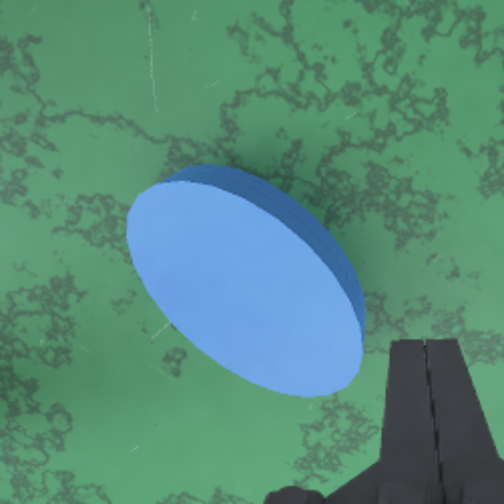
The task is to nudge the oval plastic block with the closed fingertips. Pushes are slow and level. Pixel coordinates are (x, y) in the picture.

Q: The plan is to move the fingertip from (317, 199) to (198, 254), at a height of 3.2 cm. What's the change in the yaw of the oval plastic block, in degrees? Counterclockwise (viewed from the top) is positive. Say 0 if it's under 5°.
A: 40
